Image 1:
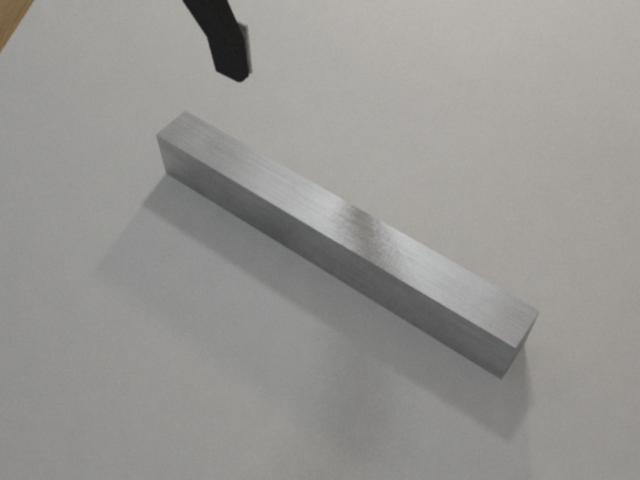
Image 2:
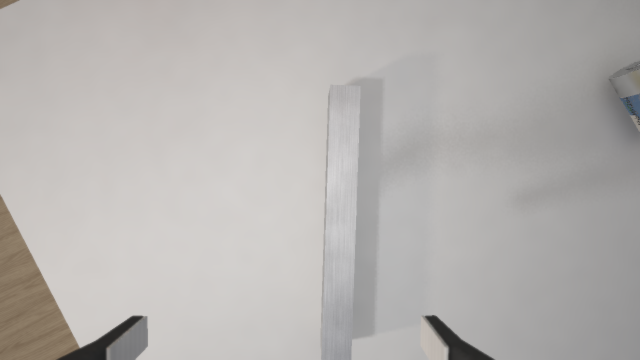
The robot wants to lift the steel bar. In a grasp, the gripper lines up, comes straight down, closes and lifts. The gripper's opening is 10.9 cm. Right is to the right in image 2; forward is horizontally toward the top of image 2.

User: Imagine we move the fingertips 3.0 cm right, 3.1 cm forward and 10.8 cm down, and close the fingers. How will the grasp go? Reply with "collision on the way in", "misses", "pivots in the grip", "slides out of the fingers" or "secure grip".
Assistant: secure grip

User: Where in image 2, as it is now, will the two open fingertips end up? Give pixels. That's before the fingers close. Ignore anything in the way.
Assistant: (267, 213) and (405, 214)

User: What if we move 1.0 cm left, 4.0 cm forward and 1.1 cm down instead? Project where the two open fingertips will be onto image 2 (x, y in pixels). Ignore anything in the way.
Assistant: (138, 226) and (389, 228)

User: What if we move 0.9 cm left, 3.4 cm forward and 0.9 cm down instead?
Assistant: (137, 239) and (392, 241)

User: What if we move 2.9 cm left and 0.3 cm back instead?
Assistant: (74, 338) and (350, 337)

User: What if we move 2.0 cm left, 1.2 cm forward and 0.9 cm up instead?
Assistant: (74, 313) and (375, 313)

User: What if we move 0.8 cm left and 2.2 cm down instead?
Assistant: (159, 304) and (386, 304)

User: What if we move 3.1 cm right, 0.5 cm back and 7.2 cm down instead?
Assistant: (259, 276) and (424, 276)
